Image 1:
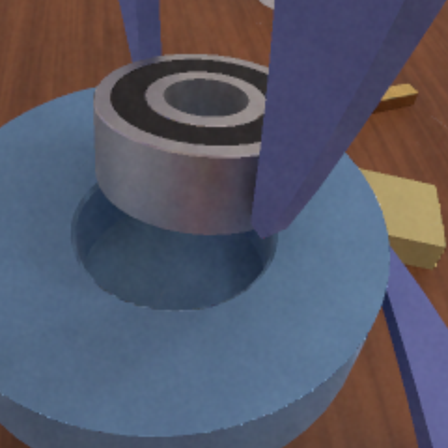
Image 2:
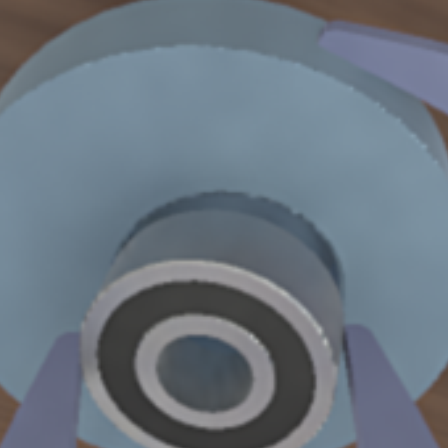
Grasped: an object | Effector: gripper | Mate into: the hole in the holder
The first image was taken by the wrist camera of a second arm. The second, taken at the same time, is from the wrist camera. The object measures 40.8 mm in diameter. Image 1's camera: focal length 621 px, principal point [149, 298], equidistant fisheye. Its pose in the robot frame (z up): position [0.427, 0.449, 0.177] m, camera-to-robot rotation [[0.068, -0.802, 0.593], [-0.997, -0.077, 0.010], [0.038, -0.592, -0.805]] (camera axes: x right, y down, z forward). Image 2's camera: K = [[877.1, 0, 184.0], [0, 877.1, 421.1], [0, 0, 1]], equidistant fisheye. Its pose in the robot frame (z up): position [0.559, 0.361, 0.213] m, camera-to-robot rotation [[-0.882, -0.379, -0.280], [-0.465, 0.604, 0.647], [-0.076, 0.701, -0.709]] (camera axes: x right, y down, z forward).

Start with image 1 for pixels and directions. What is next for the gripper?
Swing the object's tail end 9° towards the camera, pivoting on its leading end. Move the object 4.9 mm left and 2.7 mm towards the camera. Then guide it straight in.
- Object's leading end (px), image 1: [200, 168]
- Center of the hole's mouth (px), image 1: [174, 225]
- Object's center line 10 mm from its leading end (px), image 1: [204, 124]
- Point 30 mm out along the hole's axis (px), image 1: [175, 110]
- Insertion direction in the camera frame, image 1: [0.02, 0.59, 0.81]
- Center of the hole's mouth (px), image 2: [227, 290]
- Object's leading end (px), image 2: [222, 317]
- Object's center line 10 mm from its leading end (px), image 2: [211, 352]
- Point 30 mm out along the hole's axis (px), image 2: [216, 409]
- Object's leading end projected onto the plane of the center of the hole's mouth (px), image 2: [227, 266]
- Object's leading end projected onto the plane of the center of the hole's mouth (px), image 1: [198, 217]

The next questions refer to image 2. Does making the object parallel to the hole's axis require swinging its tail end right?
Yes
